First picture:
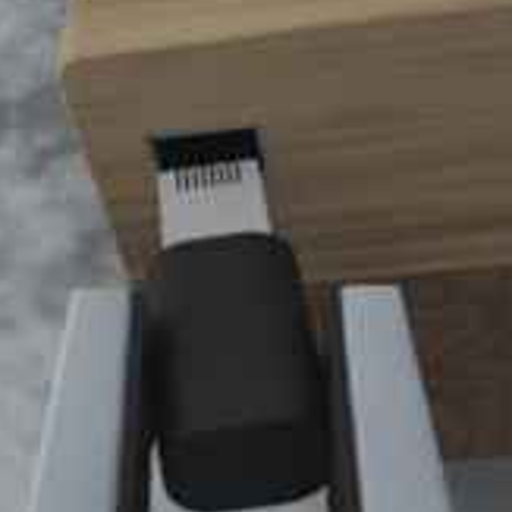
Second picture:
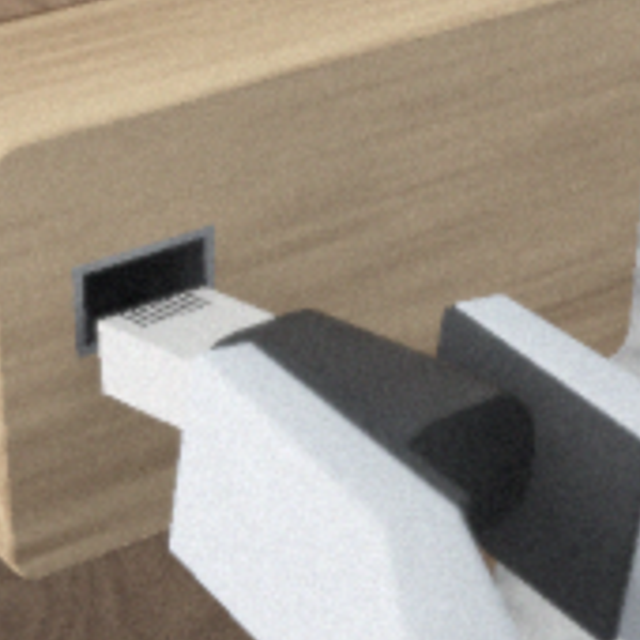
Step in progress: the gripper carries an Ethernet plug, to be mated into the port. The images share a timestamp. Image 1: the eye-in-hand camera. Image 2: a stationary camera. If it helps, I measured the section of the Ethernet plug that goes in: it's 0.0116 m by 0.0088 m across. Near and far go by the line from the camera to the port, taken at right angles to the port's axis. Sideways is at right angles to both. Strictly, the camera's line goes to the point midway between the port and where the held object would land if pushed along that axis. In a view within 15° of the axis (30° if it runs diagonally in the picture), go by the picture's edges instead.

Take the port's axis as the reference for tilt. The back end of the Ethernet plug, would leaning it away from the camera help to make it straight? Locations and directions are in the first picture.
Yes
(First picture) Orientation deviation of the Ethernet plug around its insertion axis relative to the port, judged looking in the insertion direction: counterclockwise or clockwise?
clockwise
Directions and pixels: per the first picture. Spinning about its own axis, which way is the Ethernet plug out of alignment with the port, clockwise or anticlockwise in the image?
It's out clockwise.
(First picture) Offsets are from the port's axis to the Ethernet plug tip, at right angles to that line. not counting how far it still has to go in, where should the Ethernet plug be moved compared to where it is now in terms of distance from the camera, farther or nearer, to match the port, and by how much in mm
nearer, 3.8 mm
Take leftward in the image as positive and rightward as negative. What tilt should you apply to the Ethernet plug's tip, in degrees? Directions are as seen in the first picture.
-5°
